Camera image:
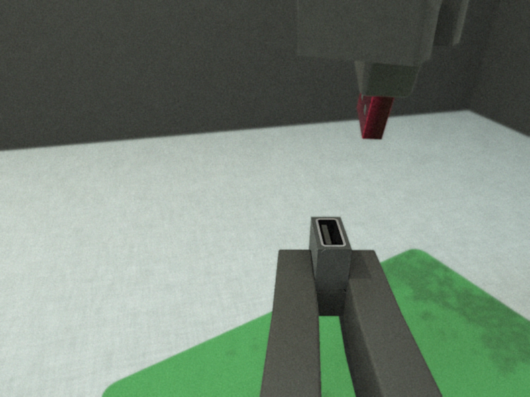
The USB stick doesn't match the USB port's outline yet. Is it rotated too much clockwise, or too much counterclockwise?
It's rotated too much clockwise.
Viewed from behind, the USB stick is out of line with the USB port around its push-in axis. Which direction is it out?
Clockwise
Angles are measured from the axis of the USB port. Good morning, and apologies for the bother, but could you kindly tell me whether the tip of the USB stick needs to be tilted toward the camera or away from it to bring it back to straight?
Toward
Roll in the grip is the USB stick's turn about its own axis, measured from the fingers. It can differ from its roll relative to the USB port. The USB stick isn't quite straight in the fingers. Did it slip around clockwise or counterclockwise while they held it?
It slipped around counterclockwise, 31 degrees.
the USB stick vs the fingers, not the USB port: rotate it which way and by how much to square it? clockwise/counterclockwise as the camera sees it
clockwise, 31°
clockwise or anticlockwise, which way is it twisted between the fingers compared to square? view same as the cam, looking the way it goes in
anticlockwise
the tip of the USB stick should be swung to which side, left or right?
right
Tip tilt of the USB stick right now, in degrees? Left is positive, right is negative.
+5°
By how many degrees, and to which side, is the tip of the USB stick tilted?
5° to the left
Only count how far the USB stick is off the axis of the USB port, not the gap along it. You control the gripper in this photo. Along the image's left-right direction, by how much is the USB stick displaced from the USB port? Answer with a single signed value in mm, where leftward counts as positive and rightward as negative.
-6.4 mm
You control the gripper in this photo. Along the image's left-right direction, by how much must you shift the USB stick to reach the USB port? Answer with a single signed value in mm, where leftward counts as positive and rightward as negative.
+6.4 mm
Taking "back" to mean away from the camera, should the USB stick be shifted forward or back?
forward
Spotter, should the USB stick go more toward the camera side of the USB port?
Yes
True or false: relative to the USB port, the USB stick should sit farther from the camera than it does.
False
